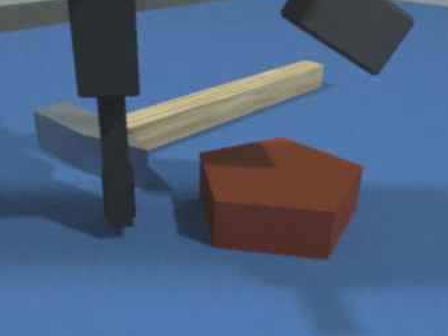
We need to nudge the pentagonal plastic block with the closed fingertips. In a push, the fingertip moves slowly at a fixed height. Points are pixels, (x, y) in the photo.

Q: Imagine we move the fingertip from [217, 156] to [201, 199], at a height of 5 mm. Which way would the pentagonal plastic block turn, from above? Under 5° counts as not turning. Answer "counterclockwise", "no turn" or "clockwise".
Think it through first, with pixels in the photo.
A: In the photo, it goes mostly down.
The center of mass is at [276, 193]. Projected to the push's height, it's at [275, 205].
The push's line passes left of the center of mass.
Pushing down, left of the center of mass, turns it counterclockwise.
Answer: counterclockwise
